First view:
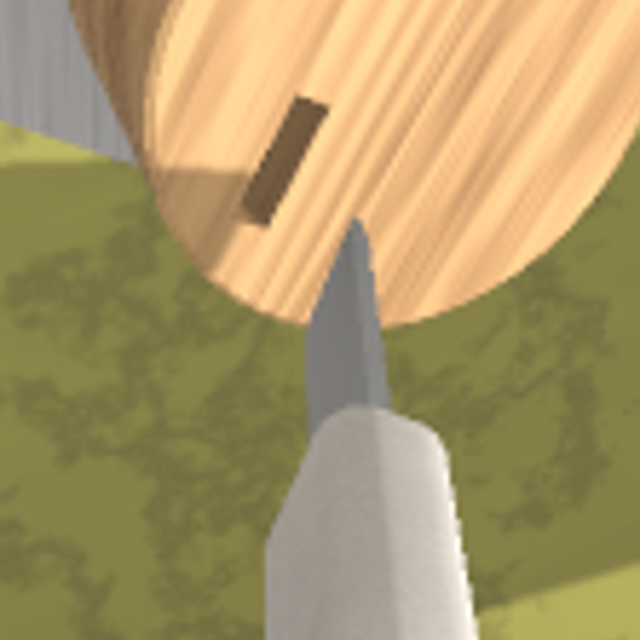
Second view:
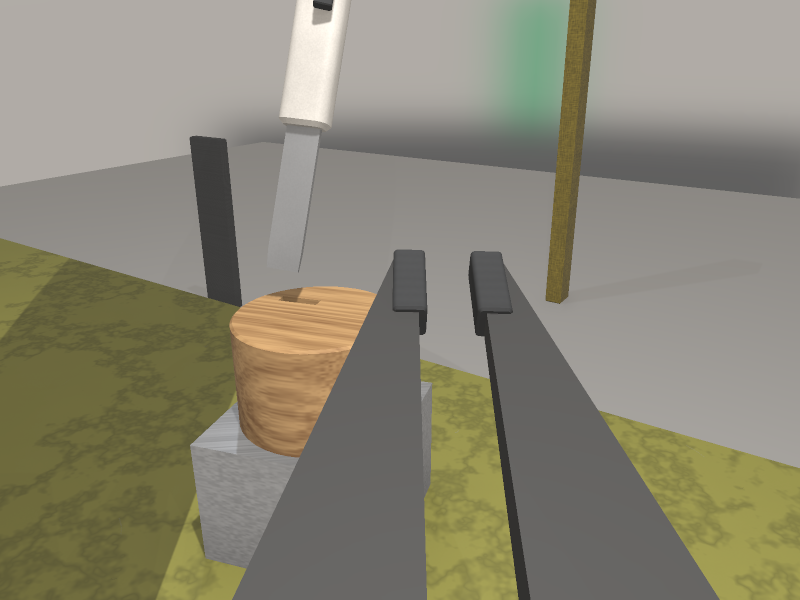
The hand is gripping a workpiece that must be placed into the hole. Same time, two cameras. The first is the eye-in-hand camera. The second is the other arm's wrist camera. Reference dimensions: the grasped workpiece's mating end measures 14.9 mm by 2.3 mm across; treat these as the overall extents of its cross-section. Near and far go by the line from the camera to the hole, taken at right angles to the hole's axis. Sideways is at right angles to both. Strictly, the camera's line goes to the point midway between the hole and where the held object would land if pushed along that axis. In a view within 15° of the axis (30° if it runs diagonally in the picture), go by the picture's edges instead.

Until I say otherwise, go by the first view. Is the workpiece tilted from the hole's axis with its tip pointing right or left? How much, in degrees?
right, 9°
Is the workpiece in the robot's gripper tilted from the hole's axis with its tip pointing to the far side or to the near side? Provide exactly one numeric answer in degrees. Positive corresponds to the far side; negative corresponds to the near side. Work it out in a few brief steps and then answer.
Tip at (334, 270)
50 mm back along its center line: (349, 451)
If it were straight, that would be at (475, 523)
The difference has a component of 105.0 px to the near side
At about 6.59 px/mm, that's 105.0 / 6.59 = 15.9 mm
Its tail end leans asin(15.9 / 50) = 19° that way, so its tip points to the far side
=> +19
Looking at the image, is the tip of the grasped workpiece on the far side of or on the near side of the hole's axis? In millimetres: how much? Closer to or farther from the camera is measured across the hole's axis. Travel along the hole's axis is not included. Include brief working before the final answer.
The first view: tip at (334, 270), hole at (280, 163)
The second view: tip at (282, 269), hole at (299, 300)
Let g be the gap along the axis, d the offset away from the first view's camera, and s the offset to the right in the first view
s ≈ -0.6 mm
In the first view it looks 14.3 mm out along the axis: 0.57 g + 0.82 d = 14.3
In the second view it looks 13.4 mm out along the axis: 0.93 g - 0.17 d - 0.32 s = 13.4
Solving: g = 15.4 mm, d = 6.7 mm
=> far side, 6.7 mm
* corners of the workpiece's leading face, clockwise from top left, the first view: (352, 216), (361, 219), (316, 321), (308, 318)
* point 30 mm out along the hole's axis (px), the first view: (355, 296)
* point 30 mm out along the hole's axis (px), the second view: (295, 234)
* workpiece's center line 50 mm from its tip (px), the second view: (300, 152)
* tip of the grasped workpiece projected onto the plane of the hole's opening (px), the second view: (285, 303)
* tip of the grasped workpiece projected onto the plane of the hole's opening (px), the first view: (298, 205)
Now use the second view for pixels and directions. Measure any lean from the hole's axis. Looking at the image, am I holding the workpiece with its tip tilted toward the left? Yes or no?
Yes
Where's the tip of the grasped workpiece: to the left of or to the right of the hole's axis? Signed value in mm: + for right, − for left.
-6.3
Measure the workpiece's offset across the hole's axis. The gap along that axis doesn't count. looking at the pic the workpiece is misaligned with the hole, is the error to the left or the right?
to the left
